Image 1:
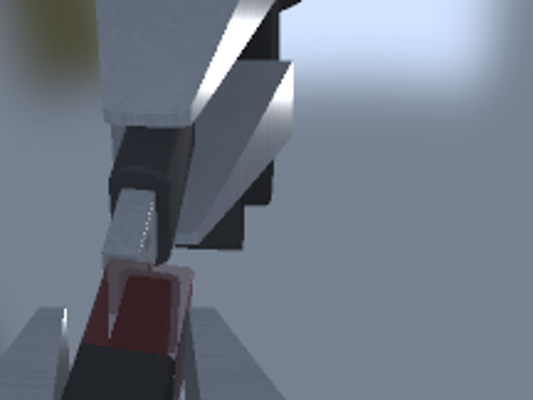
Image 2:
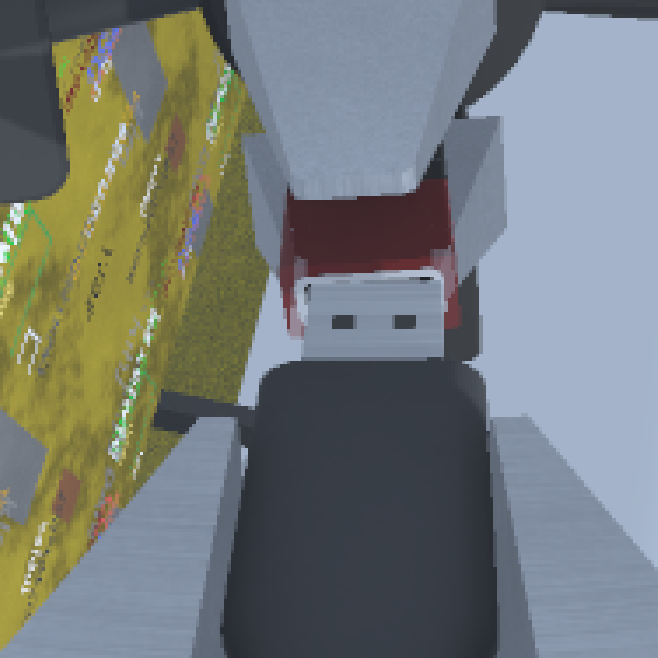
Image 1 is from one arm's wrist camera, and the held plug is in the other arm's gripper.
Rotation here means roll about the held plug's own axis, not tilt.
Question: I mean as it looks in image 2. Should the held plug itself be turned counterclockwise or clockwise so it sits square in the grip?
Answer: Clockwise
